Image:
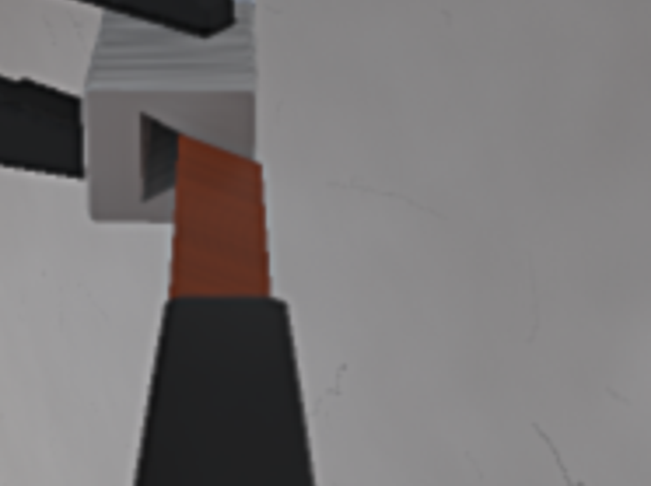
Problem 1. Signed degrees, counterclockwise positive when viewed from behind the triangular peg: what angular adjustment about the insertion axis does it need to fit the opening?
-7.9
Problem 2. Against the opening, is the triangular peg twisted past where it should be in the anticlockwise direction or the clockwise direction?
anticlockwise
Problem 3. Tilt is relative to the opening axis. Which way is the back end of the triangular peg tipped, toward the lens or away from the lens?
Toward the lens
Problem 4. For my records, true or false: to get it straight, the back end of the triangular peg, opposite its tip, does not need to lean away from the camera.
False
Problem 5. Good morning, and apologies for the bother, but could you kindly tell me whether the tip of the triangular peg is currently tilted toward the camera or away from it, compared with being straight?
Away
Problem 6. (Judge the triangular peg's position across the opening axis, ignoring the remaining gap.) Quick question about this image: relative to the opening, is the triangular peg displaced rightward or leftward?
It's displaced rightward.
